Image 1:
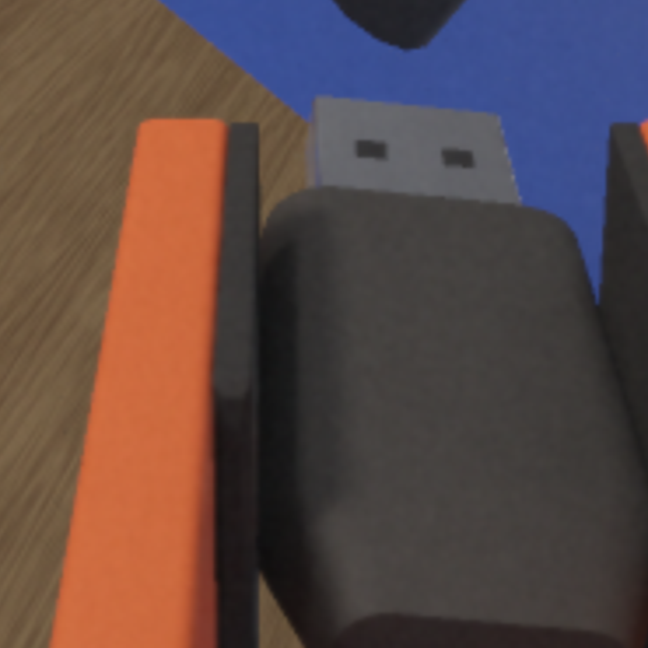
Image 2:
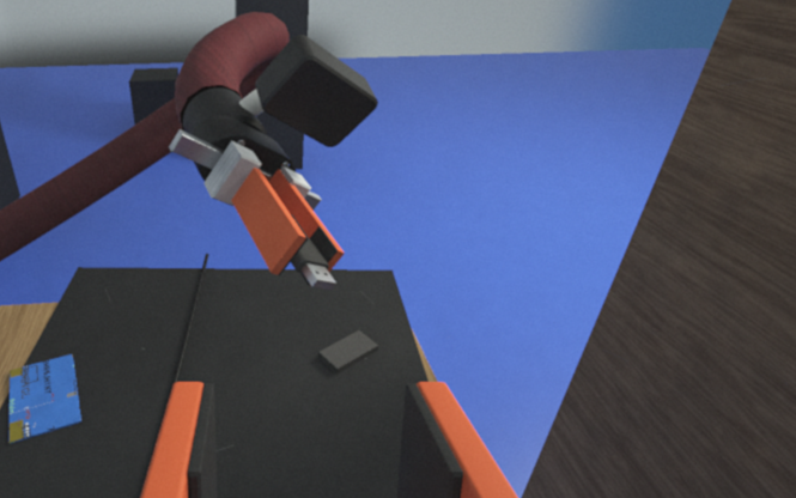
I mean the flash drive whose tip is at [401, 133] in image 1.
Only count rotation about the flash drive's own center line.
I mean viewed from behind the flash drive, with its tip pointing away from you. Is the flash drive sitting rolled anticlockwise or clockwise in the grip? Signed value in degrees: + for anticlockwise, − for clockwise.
-6.9
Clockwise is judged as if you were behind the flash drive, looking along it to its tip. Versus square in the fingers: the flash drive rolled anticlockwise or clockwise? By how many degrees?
clockwise, 6.9°
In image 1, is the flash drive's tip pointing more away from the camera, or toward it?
away
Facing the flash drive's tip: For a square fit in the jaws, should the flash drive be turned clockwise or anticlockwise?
clockwise
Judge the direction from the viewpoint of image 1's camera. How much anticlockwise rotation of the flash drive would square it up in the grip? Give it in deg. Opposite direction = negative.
+6.9
